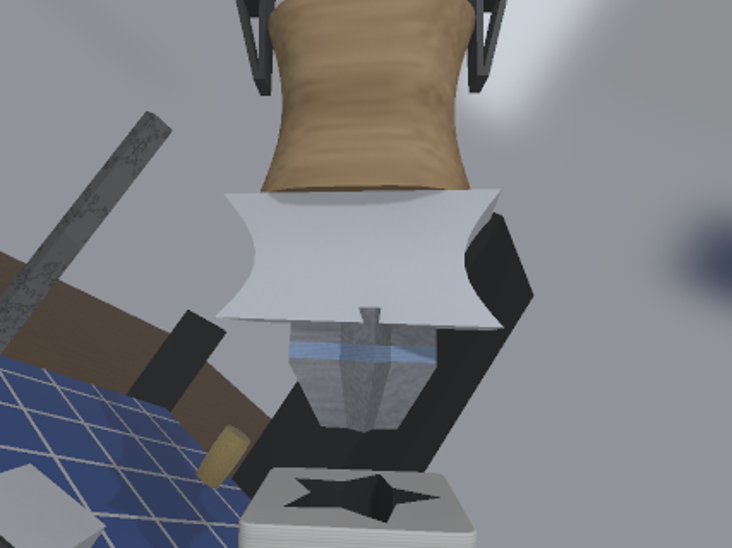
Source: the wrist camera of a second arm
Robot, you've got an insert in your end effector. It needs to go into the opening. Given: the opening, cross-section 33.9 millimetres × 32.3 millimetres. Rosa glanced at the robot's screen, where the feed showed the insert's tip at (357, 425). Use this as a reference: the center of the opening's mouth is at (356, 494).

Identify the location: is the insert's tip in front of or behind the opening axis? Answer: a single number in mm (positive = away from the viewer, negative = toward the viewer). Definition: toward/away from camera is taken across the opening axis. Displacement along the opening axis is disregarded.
+1
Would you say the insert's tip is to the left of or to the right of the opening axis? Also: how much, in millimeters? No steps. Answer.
0 mm
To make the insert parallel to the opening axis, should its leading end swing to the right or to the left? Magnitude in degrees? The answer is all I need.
right, 1.1°
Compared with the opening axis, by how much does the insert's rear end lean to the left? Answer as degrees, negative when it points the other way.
-1.1
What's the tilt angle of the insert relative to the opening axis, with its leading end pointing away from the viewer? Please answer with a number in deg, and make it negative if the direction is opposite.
-1.1
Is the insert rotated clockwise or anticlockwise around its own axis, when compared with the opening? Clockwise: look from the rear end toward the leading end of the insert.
clockwise
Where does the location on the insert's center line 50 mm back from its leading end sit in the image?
(364, 200)
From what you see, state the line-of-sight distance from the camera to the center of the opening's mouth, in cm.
12.7 cm
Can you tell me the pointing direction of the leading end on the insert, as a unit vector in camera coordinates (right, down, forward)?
[-0.04, 0.99, -0.16]
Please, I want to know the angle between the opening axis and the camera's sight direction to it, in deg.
74.2°
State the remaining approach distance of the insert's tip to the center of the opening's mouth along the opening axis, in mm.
14 mm
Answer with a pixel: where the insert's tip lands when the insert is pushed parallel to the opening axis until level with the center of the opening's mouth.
(356, 493)
